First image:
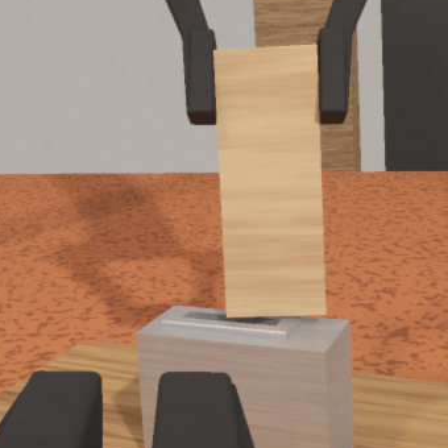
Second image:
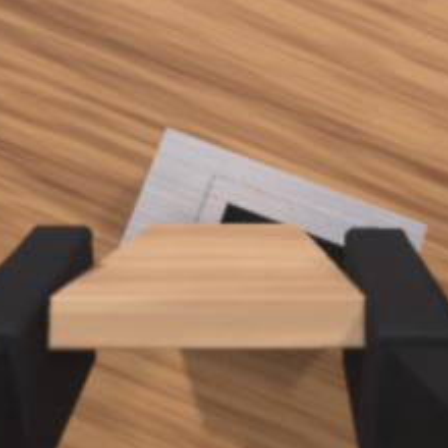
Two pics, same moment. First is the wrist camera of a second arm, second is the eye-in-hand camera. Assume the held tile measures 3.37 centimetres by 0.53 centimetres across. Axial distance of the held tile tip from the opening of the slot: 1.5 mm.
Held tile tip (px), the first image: (276, 314)
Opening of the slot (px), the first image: (230, 318)
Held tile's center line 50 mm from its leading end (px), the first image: (269, 169)
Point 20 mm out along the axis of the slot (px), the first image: (227, 262)
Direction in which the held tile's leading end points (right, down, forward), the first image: [0.05, 0.99, 0.12]
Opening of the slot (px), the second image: (292, 242)
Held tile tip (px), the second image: (225, 235)
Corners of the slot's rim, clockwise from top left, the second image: (227, 202), (366, 254), (357, 282), (217, 229)
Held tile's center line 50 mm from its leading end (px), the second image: (219, 266)
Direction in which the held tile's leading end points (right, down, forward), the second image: [-0.03, 0.14, 0.99]
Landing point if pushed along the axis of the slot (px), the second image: (225, 234)
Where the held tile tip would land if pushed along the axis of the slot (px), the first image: (276, 318)

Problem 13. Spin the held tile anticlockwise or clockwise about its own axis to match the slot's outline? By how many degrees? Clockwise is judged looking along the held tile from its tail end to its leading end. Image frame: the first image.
Clockwise, 20.1°

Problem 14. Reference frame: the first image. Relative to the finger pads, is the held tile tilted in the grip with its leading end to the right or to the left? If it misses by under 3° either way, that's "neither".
neither

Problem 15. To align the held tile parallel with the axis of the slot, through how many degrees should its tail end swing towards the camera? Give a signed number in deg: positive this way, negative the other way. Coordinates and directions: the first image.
2.4

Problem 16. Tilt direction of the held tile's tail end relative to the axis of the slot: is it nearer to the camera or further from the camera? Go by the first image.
Further

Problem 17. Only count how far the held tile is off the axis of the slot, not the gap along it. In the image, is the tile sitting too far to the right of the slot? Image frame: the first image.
Yes

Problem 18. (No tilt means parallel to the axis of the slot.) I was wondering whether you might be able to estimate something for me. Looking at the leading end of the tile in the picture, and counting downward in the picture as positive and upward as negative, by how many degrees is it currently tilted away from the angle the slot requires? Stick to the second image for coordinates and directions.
-2.4°

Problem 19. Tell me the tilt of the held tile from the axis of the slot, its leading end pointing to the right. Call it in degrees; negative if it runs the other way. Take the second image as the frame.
0.4
